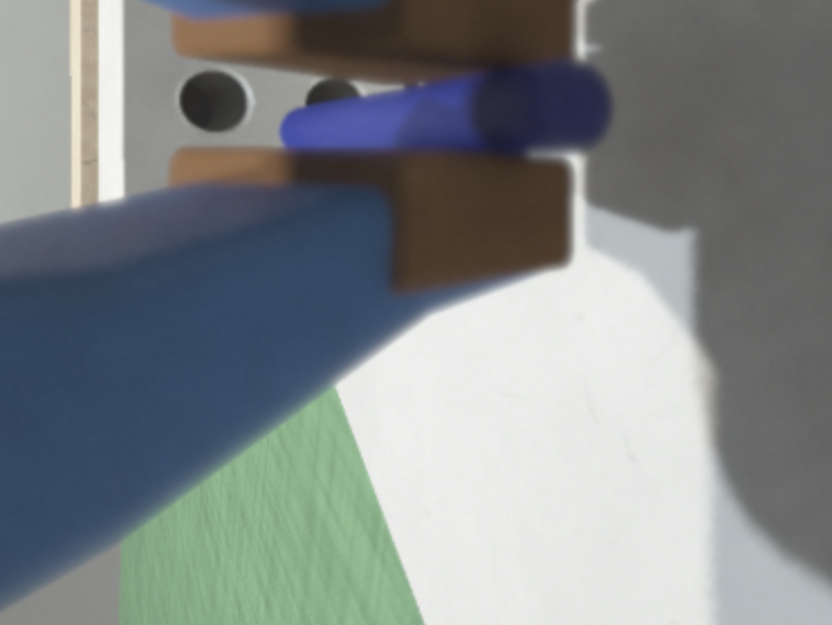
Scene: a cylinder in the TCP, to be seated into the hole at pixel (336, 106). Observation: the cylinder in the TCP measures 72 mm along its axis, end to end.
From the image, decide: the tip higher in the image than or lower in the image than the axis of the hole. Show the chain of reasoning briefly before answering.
Tip at x=306, y=132, hole at x=336, y=106
Gap along the axis ≈ 11.5 mm
Pushed straight in, it lands at x=284, y=134
Its miss has a component of 29.6 px down in the image
Scale that way ≈ 6.85 px/mm
Offset = 29.6 / 6.85 = 4.3 mm
Answer: lower
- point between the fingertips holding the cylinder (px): x=472, y=119
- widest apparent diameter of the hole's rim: 60 px
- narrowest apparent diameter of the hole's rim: 57 px
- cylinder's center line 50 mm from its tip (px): x=455, y=117
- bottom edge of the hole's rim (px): x=336, y=135
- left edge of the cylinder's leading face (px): x=282, y=131
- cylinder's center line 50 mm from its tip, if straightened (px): x=455, y=117
